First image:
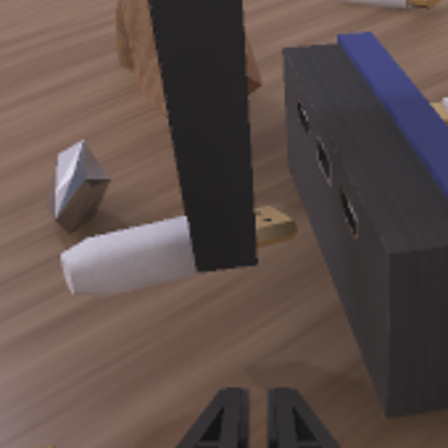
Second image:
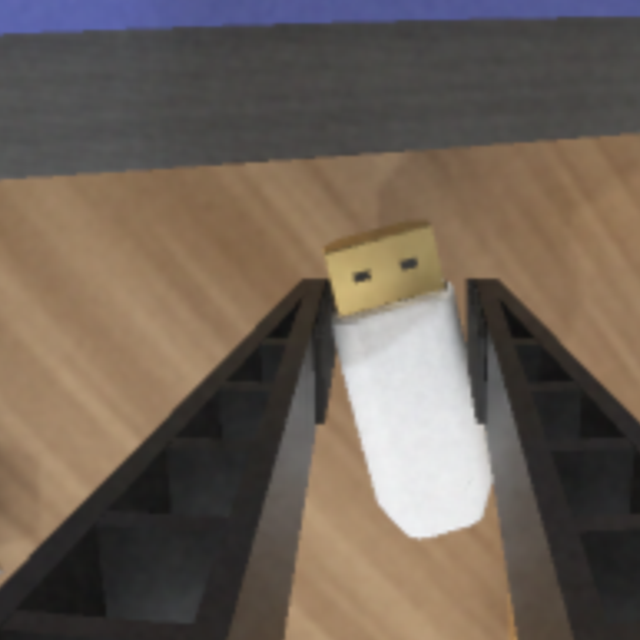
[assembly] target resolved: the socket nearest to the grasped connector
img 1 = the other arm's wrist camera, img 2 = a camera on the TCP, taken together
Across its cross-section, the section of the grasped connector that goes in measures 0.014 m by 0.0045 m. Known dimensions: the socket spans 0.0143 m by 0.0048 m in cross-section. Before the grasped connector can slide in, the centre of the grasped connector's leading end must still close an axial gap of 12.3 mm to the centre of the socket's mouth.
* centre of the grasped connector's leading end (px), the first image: (283, 222)
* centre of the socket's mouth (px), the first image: (349, 213)
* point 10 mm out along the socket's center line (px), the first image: (298, 219)
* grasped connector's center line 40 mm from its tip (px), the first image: (88, 268)
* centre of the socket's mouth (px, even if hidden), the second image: (419, 139)
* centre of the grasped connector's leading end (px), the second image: (375, 234)
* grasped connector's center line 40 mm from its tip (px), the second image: (438, 496)
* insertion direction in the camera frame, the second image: [0.00, -0.99, -0.13]
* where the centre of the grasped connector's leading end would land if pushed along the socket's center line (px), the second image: (374, 138)
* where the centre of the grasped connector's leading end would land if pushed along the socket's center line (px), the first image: (344, 215)

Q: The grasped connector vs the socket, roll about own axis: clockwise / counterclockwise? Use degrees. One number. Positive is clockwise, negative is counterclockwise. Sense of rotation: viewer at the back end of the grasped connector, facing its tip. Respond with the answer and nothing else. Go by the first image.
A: -13

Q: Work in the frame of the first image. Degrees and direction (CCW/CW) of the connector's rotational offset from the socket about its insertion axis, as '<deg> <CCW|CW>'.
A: 13 CCW

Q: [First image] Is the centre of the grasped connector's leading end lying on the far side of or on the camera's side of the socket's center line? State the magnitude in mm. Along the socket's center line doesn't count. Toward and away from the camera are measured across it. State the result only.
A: far side, 6 mm

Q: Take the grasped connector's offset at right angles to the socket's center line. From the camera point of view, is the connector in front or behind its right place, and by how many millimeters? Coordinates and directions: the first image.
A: Behind, 6 mm

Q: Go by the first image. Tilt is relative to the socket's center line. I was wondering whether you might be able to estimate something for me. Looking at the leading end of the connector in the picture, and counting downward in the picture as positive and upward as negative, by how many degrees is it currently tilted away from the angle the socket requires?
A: -6°

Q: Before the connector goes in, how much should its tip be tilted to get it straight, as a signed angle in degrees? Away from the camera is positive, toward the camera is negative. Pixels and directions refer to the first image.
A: -12°

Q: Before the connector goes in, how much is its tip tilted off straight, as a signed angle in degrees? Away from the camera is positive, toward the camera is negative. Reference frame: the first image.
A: +12°

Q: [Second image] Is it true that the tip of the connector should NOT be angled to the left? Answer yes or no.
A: yes

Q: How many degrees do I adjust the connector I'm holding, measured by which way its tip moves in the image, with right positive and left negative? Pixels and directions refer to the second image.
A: 12°

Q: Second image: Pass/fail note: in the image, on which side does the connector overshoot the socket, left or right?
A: Left

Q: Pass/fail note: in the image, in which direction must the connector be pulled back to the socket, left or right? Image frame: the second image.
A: Right
